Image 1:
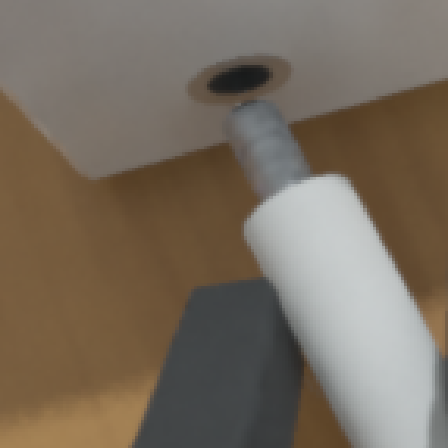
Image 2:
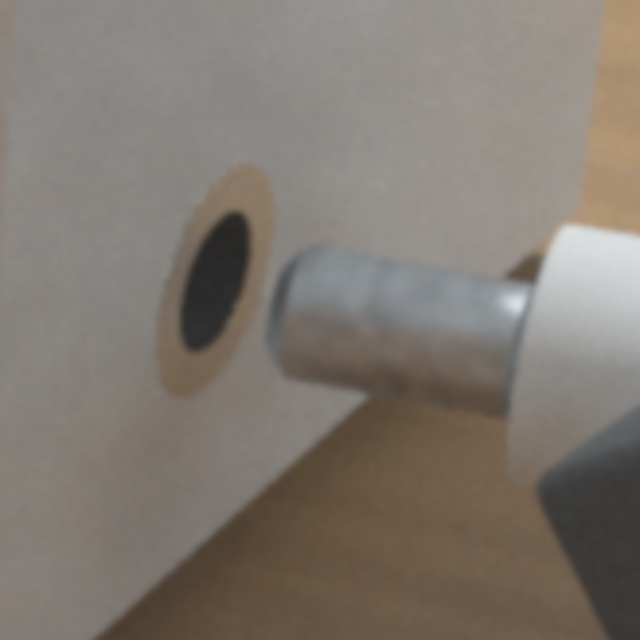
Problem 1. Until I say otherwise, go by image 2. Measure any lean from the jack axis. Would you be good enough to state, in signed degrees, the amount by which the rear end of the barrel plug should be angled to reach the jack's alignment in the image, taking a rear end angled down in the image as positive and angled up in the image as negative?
+7°
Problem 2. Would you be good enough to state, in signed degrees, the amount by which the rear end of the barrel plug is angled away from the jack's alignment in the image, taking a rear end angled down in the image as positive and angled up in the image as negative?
-7°
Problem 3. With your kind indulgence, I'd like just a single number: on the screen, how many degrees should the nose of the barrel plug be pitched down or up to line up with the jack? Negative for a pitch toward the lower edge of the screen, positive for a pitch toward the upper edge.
+7°
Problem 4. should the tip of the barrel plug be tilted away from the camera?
yes
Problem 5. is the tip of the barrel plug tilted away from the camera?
no
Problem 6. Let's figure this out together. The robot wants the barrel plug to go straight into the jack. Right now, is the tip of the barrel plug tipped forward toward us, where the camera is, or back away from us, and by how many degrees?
Forward toward us, 10 degrees.
